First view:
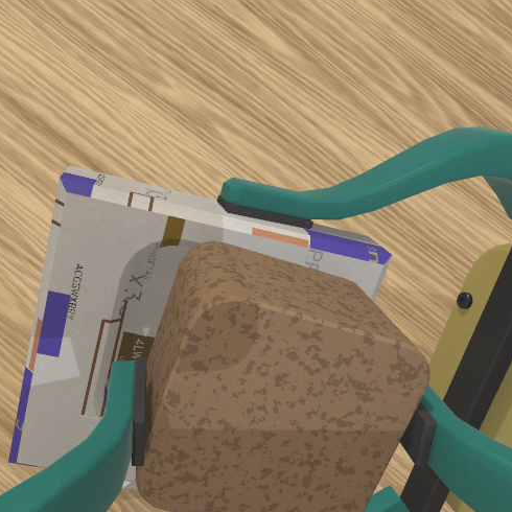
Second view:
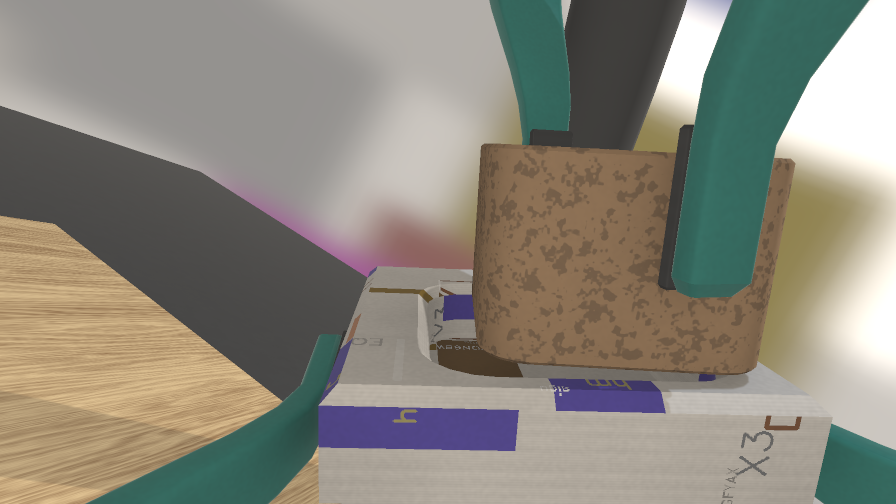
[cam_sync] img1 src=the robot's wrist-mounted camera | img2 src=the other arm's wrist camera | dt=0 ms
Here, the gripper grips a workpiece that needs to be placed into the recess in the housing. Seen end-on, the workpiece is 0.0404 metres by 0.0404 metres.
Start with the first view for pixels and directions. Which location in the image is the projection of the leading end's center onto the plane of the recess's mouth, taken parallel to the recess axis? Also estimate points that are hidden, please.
[250, 343]
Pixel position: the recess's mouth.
[219, 359]
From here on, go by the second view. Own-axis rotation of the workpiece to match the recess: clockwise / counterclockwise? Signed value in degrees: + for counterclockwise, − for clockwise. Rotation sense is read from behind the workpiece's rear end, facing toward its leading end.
4
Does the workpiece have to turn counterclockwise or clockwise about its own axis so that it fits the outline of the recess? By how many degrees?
4 degrees counterclockwise
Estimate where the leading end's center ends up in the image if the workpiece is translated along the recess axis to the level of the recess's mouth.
[589, 332]
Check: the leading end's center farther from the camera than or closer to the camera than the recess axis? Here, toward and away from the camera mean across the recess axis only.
closer
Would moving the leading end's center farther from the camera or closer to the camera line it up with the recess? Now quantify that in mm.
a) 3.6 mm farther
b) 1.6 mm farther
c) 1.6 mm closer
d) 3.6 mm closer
a
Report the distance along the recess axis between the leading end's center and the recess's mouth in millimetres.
1.8 mm
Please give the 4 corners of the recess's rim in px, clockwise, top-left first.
[427, 284], [625, 291], [743, 377], [431, 369]
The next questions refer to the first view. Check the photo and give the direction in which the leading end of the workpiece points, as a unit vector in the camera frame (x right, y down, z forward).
[-0.07, -0.32, 0.94]
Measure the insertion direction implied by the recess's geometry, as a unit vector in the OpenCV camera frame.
[-0.07, -0.32, 0.94]
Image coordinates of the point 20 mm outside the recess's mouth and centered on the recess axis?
[231, 414]
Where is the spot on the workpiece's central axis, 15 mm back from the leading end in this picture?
[264, 385]
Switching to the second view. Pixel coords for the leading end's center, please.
[590, 322]
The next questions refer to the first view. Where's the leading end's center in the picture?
[251, 347]
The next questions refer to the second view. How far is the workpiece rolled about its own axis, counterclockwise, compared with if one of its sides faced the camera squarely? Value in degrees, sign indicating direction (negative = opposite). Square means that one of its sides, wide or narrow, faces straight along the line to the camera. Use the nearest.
16
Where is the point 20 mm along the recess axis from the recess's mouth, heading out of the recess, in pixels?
[562, 211]
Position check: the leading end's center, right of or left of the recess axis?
right
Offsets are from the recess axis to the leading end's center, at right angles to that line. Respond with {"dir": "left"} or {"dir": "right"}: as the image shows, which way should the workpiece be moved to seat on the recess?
{"dir": "left"}
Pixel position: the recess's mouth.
[552, 320]
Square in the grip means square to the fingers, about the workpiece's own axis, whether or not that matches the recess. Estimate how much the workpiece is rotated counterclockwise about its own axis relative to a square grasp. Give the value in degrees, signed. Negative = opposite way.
-15
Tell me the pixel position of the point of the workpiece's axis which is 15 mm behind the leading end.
[600, 236]
